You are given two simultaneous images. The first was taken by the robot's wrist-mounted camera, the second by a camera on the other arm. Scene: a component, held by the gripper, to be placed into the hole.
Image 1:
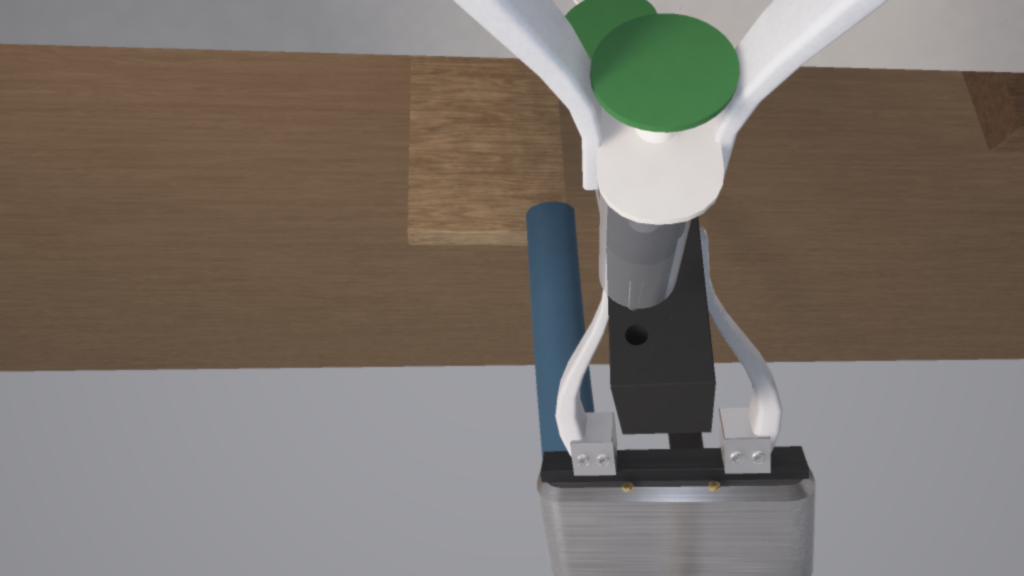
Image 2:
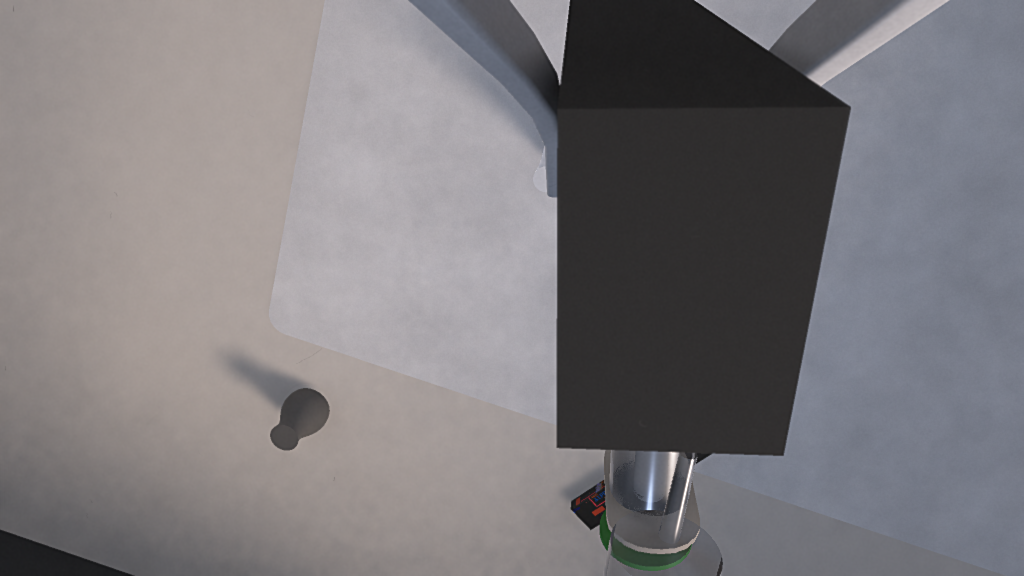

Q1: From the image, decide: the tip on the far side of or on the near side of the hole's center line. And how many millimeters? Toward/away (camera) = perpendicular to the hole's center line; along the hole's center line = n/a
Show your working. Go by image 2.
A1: Image 2: tip at (688, 453), hole at (700, 384)
Image 1: tip at (633, 305), hole at (636, 334)
Let g be the gap along the axis, d the offset away from image 2's camera, and s the offset to the right in image 2
s ≈ -0.6 mm
In image 2 it looks 11.8 mm out along the axis: 0.83 g - 0.56 d = 11.8
In image 1 it looks 8.4 mm out along the axis: 0.43 g + 0.9 d - 0.11 s = 8.4
Solving: g = 15.5 mm, d = 1.9 mm
Answer: Far side, 1.9 mm

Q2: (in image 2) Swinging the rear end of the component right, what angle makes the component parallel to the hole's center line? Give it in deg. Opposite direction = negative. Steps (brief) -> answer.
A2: Tip at (688, 453)
20 mm back along its center line: (667, 543)
If it were straight, that would be at (678, 539)
The difference has a component of 11.0 px left
At about 5.73 px/mm, that's 11.0 / 5.73 = 1.9 mm
Its rear end leans asin(1.9 / 20) = 5° that way, so its tip points right
Answer: 5

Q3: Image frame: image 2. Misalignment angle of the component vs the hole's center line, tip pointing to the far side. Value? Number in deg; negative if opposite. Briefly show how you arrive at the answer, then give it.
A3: Tip at (688, 453)
20 mm back along its center line: (667, 543)
If it were straight, that would be at (678, 539)
The difference has a component of 7.5 px to the near side
At about 4.18 px/mm, that's 7.5 / 4.18 = 1.8 mm
Its rear end leans asin(1.8 / 20) = 5° that way, so its tip points to the far side
Answer: 5
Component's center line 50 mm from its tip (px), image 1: (644, 216)
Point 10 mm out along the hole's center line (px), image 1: (634, 320)
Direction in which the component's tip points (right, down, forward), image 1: [0.10, 0.43, 0.90]
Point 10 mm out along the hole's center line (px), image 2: (694, 435)
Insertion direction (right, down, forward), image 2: [-0.03, -0.89, -0.46]
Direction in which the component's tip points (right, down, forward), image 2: [0.09, -0.91, -0.41]
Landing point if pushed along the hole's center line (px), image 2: (697, 377)
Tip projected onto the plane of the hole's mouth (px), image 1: (636, 328)

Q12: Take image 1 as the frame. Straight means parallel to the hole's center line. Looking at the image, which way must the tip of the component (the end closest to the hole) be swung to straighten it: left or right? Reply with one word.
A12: right

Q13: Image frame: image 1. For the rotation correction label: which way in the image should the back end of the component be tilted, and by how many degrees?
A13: Left, 6°
